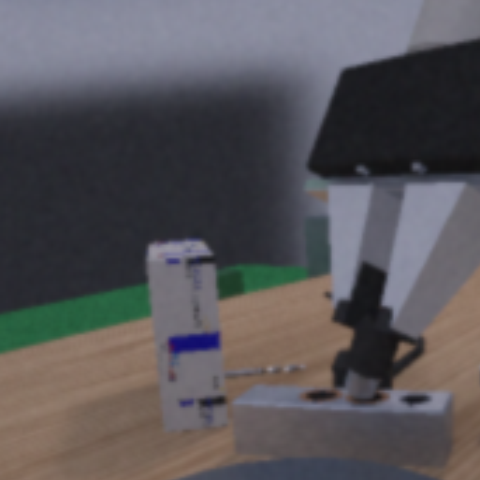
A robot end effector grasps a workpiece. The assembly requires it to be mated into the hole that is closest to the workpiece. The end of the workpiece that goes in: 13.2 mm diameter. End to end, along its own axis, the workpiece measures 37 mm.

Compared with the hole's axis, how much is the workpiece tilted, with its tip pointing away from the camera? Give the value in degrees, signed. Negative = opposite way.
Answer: +19

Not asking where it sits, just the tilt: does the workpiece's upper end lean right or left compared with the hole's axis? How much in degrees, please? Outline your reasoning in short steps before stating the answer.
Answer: Tip at (358, 393)
20 mm back along its center line: (371, 353)
If it were straight, that would be at (356, 346)
The difference has a component of 15.0 px right
At about 2.48 px/mm, that's 15.0 / 2.48 = 6.0 mm
Its upper end leans asin(6.0 / 20) = 17° that way, so its tip points left
So: 17 deg right
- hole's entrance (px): (367, 397)
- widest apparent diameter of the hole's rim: 32 px
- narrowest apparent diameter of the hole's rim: 10 px
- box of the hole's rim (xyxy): [351, 392, 383, 402]
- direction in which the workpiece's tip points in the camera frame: [-0.21, 0.84, 0.50]
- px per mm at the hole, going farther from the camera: 0.7
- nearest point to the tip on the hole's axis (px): (367, 390)
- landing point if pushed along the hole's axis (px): (358, 400)
